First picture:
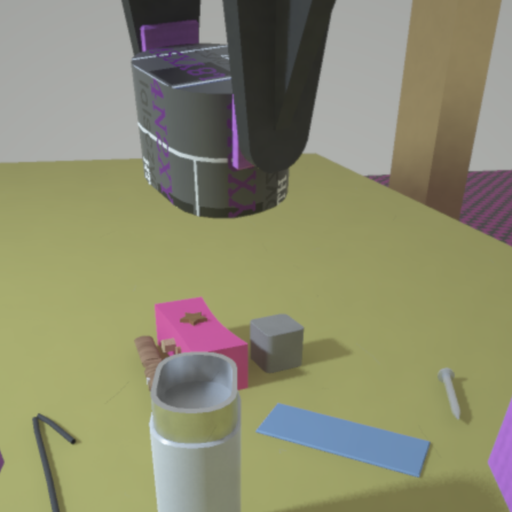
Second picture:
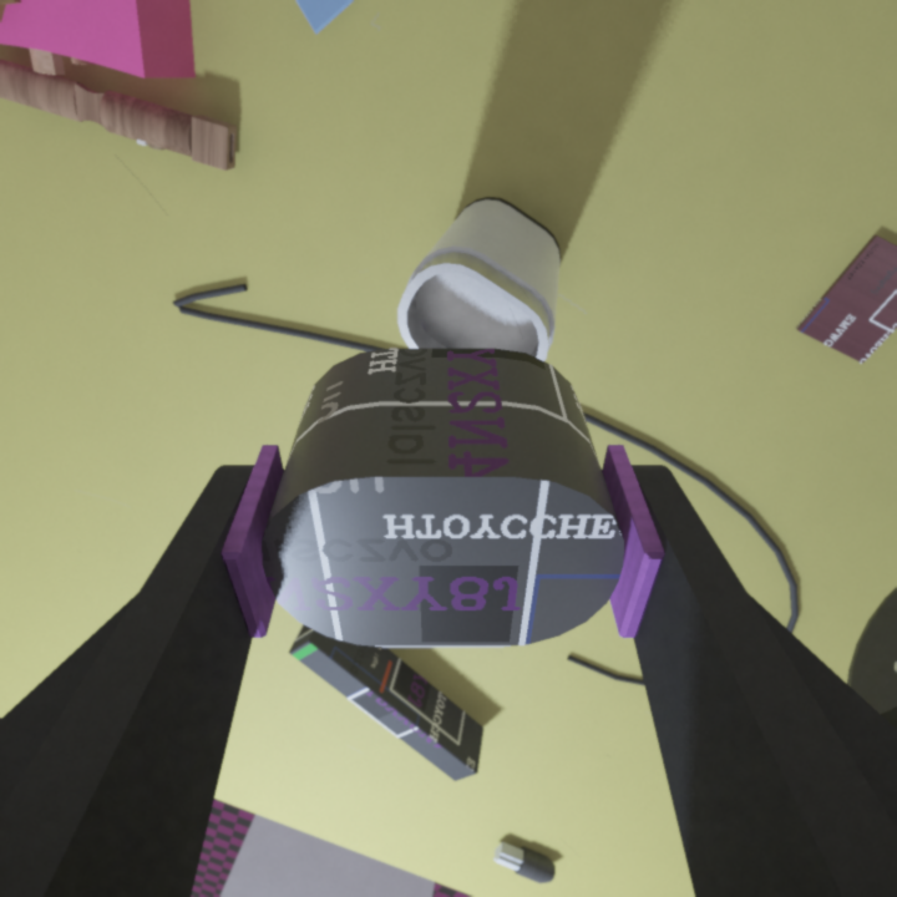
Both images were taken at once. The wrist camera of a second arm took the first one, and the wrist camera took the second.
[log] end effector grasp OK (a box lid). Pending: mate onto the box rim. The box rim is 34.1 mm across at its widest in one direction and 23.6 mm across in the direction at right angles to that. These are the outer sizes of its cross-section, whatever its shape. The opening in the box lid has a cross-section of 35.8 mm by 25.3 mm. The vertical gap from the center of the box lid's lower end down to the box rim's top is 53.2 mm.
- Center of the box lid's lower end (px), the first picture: (214, 181)
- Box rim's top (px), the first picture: (195, 379)
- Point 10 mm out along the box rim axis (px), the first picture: (193, 347)
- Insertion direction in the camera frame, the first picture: [-0.01, 0.86, 0.51]
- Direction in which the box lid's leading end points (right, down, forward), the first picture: [0.00, 0.73, 0.68]
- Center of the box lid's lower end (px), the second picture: (442, 434)
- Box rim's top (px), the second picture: (472, 333)
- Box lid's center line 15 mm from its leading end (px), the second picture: (442, 511)
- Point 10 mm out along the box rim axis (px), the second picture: (465, 350)
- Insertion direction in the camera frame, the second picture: [0.18, -0.52, 0.84]
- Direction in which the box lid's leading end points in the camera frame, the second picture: [0.00, -0.62, 0.78]
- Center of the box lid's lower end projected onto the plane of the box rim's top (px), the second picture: (488, 309)
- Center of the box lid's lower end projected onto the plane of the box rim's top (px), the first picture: (218, 379)

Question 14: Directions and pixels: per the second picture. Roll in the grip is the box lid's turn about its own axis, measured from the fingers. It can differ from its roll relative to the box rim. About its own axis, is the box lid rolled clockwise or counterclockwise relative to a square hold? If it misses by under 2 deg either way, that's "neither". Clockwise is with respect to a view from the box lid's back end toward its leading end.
neither

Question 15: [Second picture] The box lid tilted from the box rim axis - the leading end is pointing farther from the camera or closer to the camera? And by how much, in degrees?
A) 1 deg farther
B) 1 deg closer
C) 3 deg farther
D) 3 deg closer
D

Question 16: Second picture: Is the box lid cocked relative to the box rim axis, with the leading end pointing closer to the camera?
Yes

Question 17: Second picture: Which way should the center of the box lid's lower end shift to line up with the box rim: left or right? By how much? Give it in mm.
1.6 mm left

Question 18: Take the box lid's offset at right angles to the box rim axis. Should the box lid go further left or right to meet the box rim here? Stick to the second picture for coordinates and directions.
left

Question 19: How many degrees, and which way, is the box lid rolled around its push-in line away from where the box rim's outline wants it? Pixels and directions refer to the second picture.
30° counterclockwise.

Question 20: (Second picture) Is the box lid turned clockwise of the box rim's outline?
No.

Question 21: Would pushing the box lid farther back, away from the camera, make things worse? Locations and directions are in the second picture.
No

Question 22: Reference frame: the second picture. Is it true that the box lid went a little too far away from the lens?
No

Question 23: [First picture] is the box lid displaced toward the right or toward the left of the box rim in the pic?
toward the right
